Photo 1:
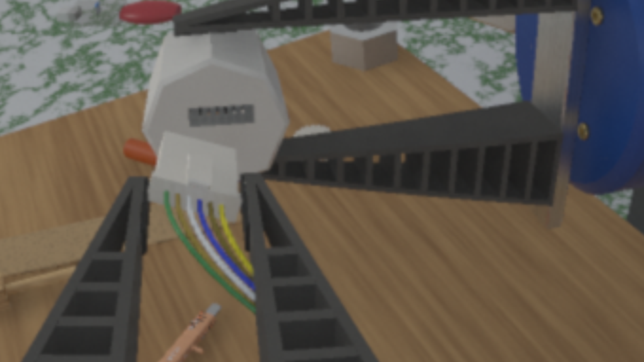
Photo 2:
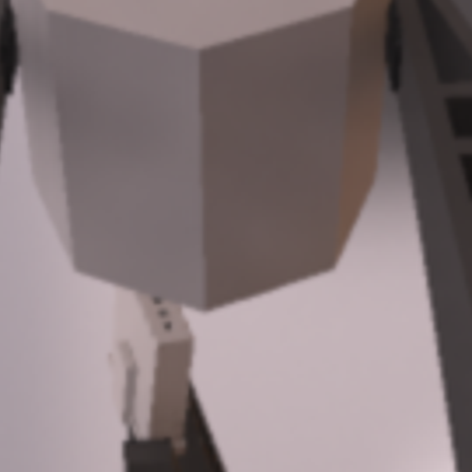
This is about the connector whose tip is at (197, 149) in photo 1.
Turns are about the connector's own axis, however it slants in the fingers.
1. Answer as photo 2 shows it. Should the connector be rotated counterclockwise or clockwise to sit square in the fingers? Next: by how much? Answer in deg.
16.9° clockwise
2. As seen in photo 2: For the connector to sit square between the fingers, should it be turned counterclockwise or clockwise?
clockwise
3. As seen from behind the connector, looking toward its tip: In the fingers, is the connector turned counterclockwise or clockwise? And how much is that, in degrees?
16.9° clockwise
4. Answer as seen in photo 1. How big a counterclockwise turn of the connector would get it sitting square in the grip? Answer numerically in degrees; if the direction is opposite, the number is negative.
16.9
